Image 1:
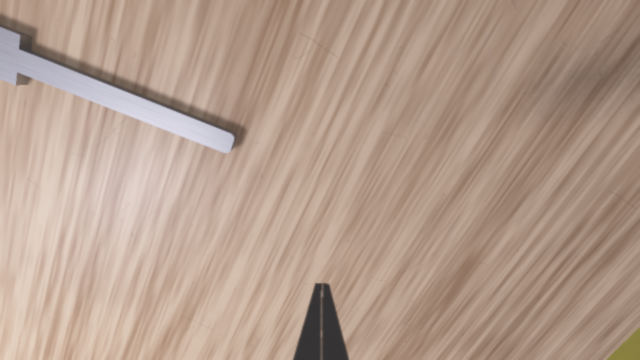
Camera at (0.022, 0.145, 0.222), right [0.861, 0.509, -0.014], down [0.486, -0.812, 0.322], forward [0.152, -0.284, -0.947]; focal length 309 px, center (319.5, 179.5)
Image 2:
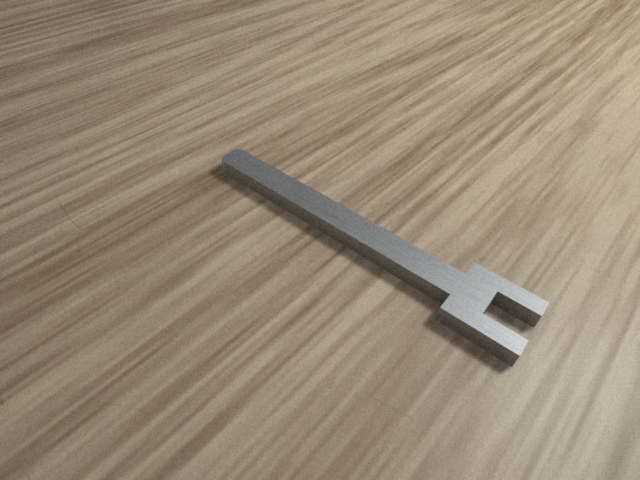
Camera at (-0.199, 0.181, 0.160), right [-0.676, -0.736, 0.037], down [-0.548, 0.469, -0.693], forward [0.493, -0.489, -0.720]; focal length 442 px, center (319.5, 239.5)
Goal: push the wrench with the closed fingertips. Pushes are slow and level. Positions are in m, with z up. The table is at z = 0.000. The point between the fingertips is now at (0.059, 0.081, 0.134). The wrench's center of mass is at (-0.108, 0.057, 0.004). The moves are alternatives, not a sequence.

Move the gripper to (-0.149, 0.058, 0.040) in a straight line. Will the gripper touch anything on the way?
No.

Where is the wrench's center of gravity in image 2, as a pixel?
(368, 239)

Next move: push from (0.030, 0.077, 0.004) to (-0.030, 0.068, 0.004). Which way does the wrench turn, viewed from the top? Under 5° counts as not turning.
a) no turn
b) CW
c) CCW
a

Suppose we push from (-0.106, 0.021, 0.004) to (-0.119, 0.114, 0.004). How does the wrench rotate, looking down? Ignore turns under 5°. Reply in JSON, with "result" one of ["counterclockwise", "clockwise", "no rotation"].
{"result": "clockwise"}

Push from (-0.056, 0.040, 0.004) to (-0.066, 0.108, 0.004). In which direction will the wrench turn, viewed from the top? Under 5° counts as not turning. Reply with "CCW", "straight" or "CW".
CCW

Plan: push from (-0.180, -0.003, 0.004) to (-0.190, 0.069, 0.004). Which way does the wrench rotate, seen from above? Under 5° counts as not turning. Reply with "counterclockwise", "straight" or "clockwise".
clockwise

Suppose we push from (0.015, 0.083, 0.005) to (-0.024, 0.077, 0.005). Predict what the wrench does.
It slides along with almost no turn.

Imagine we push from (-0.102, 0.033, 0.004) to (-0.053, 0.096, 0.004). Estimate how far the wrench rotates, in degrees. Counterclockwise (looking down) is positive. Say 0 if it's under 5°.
22

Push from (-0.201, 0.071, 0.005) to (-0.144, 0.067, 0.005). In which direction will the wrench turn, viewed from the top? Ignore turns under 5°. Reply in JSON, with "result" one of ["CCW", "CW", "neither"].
{"result": "neither"}

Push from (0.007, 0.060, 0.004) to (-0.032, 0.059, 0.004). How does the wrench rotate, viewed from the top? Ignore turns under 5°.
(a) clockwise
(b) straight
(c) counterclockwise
b
